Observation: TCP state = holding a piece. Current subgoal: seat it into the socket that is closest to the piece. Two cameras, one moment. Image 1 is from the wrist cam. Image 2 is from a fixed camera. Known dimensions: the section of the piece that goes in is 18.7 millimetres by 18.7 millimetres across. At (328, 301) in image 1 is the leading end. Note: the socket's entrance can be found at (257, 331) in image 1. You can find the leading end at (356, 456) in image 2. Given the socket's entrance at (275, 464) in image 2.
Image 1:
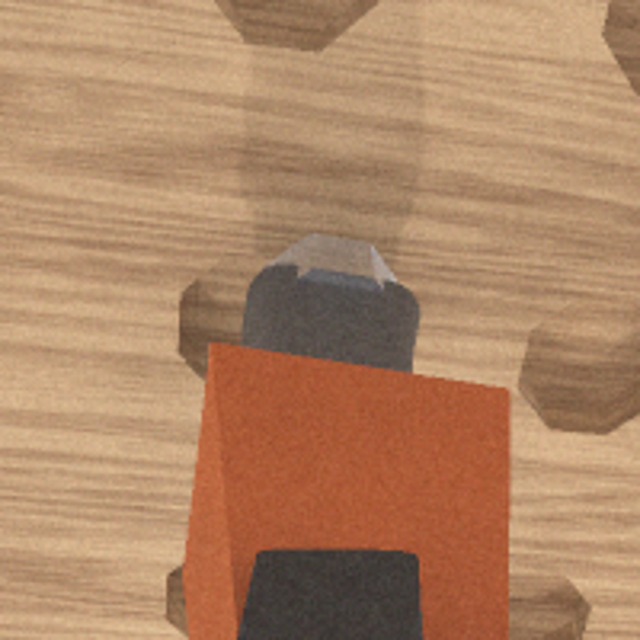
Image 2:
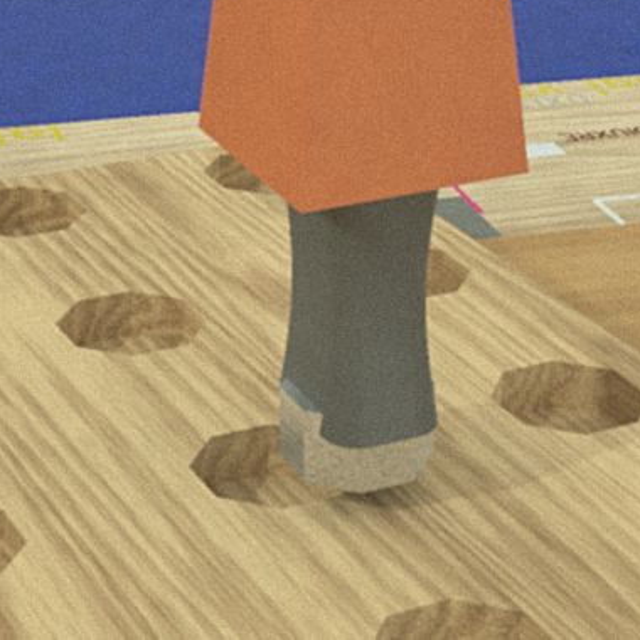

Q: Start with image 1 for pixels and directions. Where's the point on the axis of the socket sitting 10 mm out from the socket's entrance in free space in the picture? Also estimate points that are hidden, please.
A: (257, 366)

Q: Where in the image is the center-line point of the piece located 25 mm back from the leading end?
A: (333, 399)

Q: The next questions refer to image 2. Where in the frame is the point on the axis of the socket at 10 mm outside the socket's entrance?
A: (276, 398)

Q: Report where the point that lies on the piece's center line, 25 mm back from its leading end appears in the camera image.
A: (358, 284)

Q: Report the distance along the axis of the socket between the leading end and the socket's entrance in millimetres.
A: 4 mm

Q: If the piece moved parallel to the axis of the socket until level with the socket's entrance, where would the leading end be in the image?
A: (355, 483)

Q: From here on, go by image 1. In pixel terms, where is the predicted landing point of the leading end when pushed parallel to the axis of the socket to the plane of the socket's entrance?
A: (327, 288)

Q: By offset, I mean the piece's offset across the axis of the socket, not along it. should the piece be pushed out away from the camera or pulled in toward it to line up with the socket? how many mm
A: pushed out away from the camera, 6 mm

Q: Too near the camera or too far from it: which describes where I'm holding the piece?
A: Too near the camera.

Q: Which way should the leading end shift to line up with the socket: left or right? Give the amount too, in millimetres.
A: 10 mm left

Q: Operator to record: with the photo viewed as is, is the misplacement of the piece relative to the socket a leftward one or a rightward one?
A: Rightward

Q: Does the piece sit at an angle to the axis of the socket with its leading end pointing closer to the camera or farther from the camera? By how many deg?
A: 1° closer

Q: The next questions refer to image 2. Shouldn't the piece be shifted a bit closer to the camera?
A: No

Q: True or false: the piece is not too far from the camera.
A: True
